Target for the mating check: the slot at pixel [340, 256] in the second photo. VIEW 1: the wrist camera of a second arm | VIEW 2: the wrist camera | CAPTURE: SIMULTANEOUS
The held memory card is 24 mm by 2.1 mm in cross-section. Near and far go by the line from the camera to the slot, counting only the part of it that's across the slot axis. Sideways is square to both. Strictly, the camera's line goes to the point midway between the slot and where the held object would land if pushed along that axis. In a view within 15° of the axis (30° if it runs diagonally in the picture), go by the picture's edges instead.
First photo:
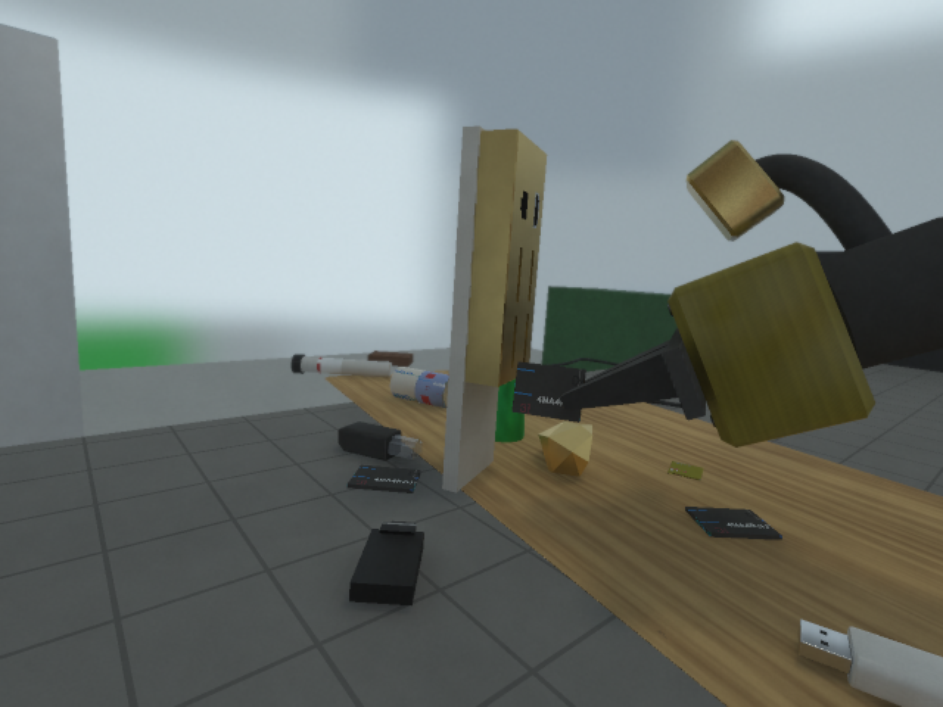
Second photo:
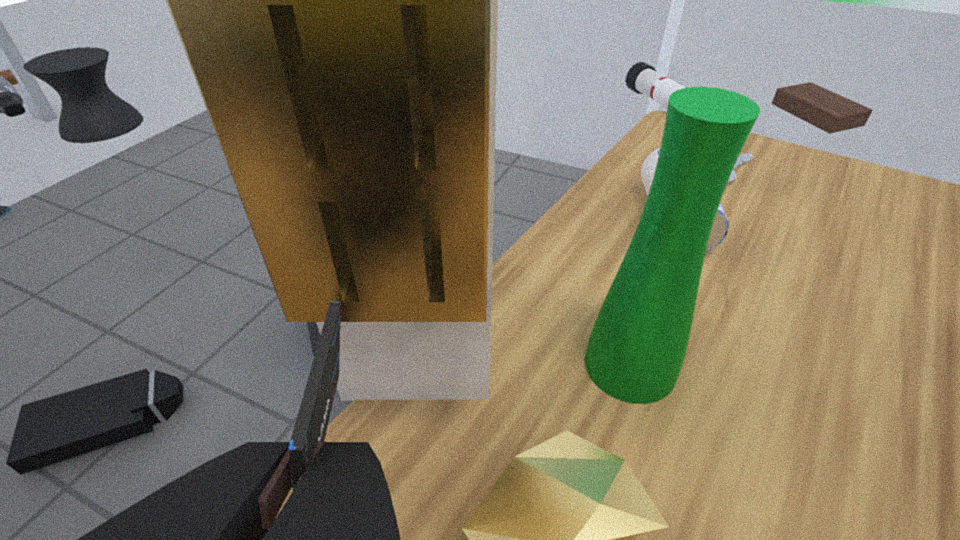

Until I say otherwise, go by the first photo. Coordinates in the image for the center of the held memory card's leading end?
(515, 386)
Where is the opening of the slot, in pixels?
(514, 342)
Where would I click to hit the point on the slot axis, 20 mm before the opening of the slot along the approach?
(554, 347)
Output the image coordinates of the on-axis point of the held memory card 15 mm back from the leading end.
(546, 390)
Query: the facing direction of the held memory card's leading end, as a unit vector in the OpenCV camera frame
[-0.92, -0.11, 0.38]
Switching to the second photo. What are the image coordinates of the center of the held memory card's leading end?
(335, 340)
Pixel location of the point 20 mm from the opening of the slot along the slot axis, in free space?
(315, 335)
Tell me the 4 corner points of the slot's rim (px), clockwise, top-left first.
(317, 201), (336, 201), (359, 302), (343, 302)
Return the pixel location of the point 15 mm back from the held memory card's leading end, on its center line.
(320, 400)
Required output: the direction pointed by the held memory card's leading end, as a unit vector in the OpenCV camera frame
[-0.02, -0.65, 0.76]
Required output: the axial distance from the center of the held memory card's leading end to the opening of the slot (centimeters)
0.37
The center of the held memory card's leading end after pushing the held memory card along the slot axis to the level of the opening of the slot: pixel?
(338, 327)
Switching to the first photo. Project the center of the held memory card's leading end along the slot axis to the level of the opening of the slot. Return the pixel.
(507, 385)
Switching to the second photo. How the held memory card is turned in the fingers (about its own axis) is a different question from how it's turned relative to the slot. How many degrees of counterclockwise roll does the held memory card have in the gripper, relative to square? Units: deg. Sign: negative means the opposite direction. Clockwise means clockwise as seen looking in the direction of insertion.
-11
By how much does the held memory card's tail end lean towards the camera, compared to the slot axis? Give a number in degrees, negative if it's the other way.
+1
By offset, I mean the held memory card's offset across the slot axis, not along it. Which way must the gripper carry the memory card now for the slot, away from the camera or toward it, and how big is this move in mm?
Toward the camera, 20.6 mm.
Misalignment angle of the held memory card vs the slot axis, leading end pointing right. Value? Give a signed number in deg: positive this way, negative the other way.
-1
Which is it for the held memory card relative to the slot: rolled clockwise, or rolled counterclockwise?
clockwise
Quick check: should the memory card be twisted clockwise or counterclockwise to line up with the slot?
counterclockwise
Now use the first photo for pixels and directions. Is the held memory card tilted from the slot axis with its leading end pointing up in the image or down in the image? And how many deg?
1° down
